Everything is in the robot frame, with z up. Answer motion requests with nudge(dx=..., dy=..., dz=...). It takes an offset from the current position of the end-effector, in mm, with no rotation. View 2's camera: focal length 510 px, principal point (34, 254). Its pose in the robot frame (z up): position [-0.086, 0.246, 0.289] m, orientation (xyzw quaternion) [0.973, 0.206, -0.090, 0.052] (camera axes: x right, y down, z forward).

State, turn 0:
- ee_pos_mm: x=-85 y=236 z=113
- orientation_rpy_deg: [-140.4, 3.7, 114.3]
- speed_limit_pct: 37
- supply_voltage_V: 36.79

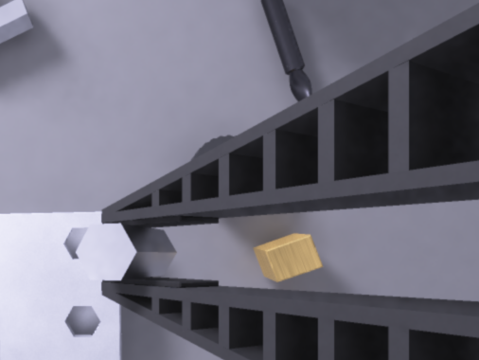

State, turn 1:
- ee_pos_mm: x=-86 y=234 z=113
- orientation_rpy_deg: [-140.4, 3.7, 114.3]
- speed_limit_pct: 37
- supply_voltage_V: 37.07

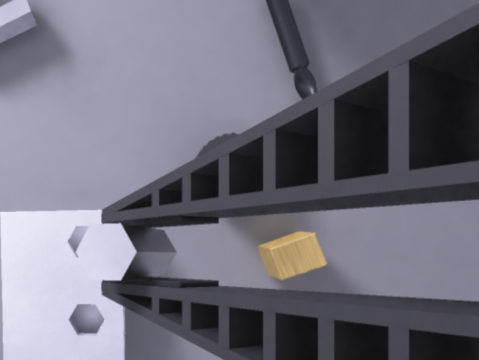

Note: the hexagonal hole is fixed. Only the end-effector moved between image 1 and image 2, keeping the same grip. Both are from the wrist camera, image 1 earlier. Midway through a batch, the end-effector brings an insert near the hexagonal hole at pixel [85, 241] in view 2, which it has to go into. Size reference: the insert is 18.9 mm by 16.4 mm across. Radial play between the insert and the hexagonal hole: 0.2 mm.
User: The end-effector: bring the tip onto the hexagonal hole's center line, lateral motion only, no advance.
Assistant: nudge(dx=-29, dy=-12, dz=0)
